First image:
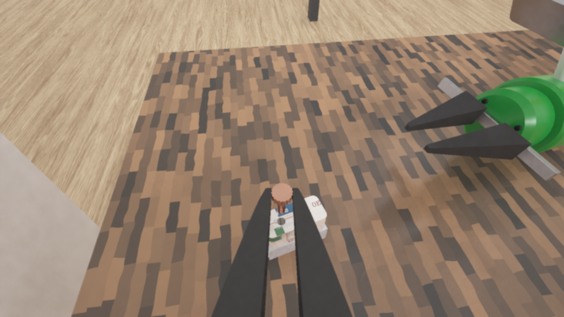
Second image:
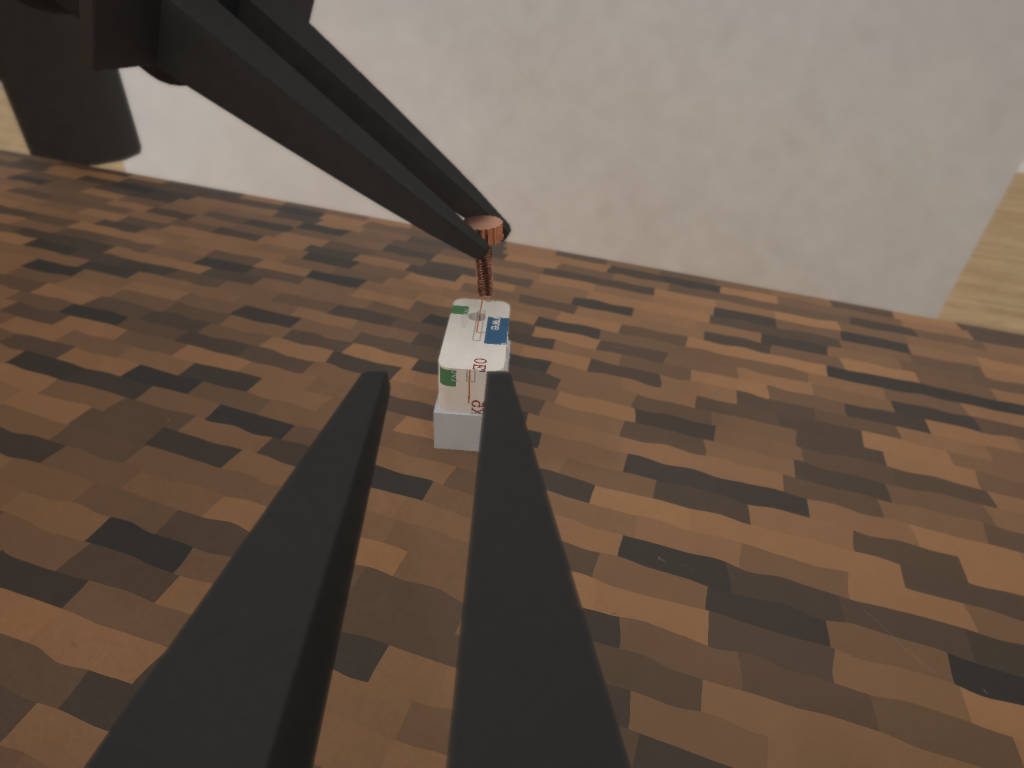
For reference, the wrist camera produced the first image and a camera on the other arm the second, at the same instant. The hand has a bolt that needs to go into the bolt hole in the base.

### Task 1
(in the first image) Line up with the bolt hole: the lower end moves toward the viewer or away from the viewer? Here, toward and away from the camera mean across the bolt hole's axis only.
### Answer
Toward
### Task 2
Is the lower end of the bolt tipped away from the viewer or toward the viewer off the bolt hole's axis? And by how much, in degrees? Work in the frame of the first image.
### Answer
5° away
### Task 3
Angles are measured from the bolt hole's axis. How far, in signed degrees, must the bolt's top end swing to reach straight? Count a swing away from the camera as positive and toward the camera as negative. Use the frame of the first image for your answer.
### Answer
+5°
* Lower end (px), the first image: [281, 210]
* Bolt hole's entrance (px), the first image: [281, 221]
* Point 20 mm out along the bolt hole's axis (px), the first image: [281, 207]
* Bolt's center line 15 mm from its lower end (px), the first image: [281, 200]
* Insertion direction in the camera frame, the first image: [0.00, 0.67, 0.75]
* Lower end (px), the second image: [485, 294]
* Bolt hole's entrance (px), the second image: [477, 316]
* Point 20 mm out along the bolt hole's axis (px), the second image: [478, 267]
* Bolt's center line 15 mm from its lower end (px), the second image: [483, 255]
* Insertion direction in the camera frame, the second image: [-0.06, 0.81, 0.58]
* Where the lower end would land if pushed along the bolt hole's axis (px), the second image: [484, 318]
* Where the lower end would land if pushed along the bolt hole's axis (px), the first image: [281, 217]
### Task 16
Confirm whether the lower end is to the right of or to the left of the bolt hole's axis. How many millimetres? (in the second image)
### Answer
2.8 mm right
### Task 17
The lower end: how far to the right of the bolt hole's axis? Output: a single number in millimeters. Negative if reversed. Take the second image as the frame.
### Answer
2.8
